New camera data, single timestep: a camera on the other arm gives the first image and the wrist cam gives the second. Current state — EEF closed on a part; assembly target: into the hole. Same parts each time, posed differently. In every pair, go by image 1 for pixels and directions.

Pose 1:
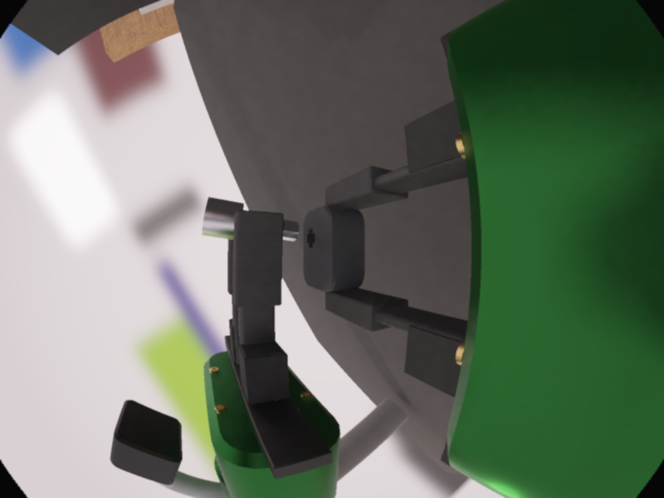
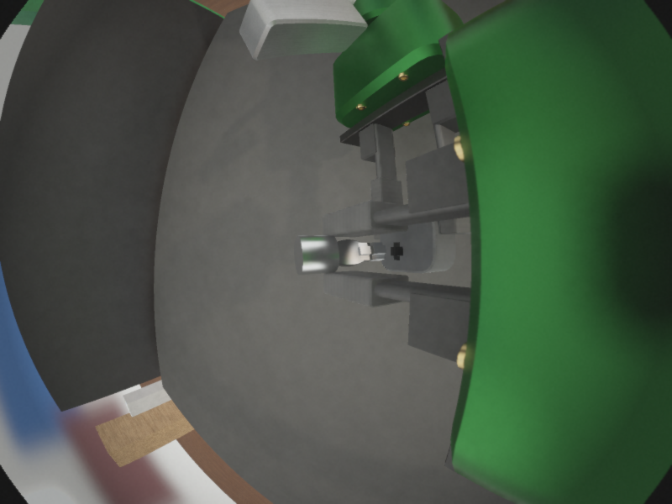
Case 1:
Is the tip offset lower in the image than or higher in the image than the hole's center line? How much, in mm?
higher, 3 mm

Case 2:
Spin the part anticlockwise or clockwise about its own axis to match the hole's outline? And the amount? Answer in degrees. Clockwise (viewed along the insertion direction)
clockwise, 14.6°

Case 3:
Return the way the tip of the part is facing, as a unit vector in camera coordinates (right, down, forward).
[0.88, 0.14, 0.45]

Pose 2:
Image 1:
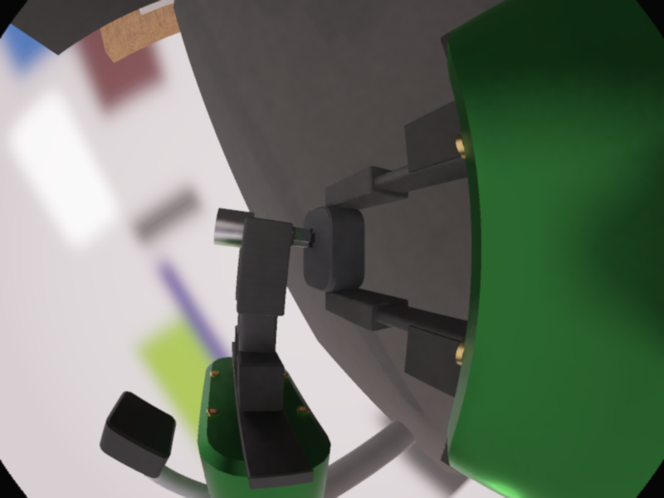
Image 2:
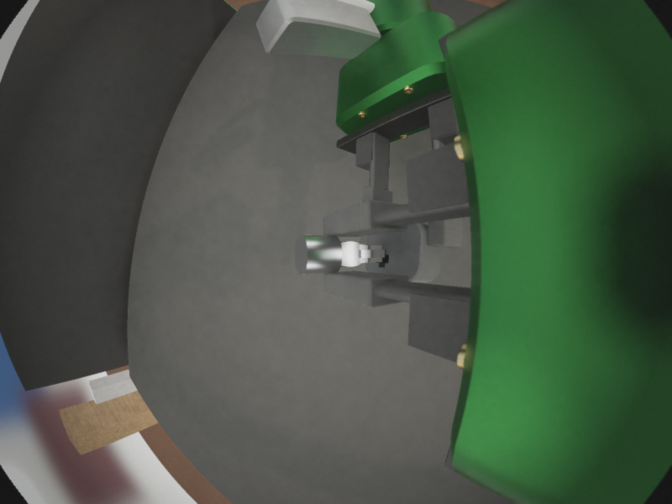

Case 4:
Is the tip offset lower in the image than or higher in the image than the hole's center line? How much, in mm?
0 mm

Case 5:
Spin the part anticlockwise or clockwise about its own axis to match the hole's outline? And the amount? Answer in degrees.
clockwise, 1.3°

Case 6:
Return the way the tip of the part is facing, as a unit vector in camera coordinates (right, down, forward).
[0.91, 0.12, 0.39]

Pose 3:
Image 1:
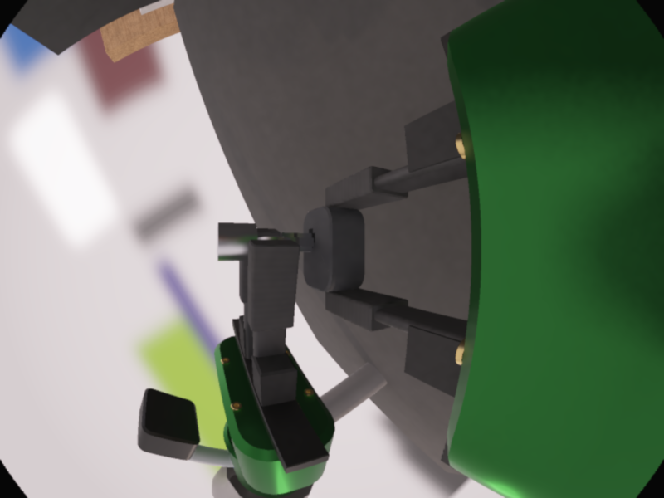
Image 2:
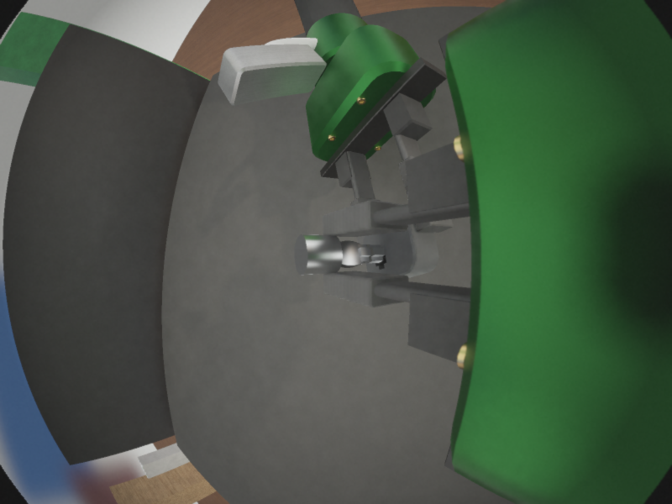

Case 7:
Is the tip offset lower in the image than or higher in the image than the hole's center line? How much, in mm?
lower, 2 mm

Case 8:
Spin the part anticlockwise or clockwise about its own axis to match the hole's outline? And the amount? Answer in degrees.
clockwise, 2.7°

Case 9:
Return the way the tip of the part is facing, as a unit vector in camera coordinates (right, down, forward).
[0.87, 0.00, 0.49]

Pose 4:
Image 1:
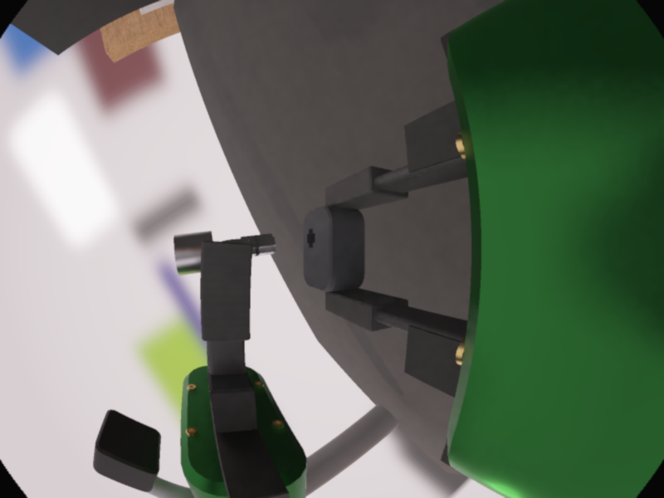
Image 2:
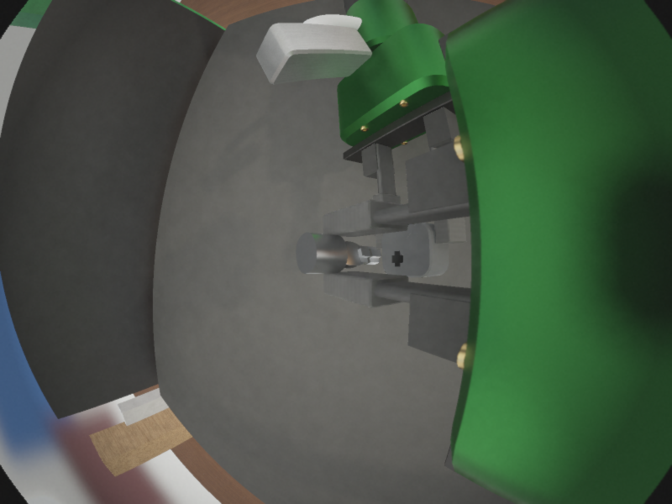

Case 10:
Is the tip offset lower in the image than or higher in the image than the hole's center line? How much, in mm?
lower, 3 mm

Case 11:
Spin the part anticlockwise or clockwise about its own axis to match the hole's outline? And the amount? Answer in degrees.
clockwise, 17.5°

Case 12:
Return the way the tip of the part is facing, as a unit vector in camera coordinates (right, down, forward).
[0.86, -0.12, 0.50]

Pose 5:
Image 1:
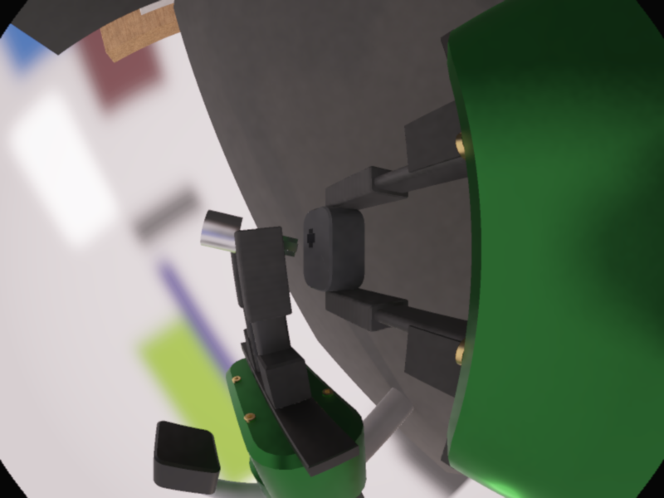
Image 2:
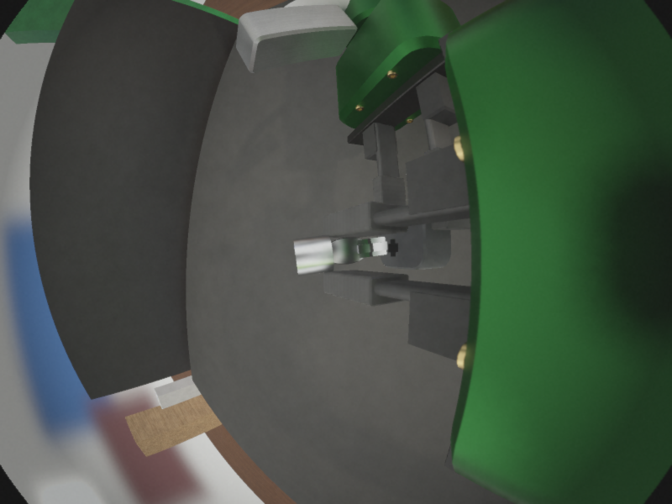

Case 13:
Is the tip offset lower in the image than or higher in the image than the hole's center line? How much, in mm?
lower, 4 mm

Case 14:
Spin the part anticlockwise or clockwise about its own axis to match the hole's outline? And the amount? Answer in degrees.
anticlockwise, 1.8°

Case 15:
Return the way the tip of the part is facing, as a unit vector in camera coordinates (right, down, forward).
[0.91, 0.21, 0.36]
